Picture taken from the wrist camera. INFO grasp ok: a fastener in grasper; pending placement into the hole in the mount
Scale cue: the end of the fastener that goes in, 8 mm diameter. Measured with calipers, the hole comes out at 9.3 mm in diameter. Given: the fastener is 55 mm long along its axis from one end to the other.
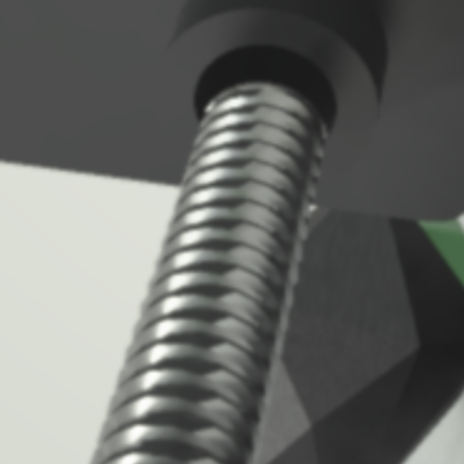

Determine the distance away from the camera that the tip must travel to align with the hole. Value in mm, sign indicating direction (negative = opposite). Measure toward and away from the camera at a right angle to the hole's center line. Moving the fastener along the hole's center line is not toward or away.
-0.5
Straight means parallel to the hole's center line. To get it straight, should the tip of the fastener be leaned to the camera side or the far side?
Lean it 4° to the far side.
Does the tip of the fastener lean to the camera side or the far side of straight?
It leans to the camera side, by 4°.
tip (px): (265, 128)
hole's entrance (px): (265, 105)
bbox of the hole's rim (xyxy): [193, 44, 337, 164]
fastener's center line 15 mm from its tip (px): (215, 312)
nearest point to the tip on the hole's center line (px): (261, 120)
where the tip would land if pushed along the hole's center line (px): (269, 112)
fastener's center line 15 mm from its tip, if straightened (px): (216, 298)
